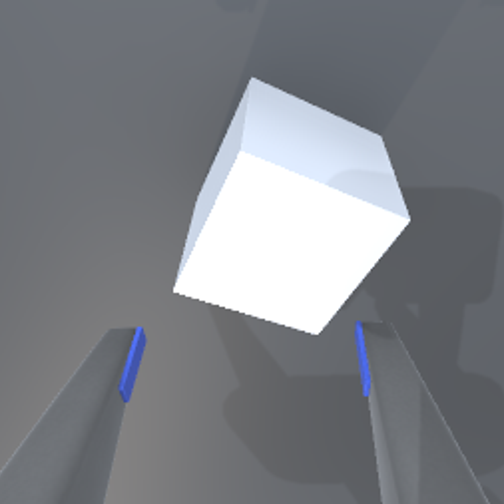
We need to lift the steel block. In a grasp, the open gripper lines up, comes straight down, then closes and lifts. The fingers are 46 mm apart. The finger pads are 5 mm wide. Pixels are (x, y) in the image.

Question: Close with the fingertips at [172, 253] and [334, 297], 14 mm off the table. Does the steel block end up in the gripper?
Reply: No.
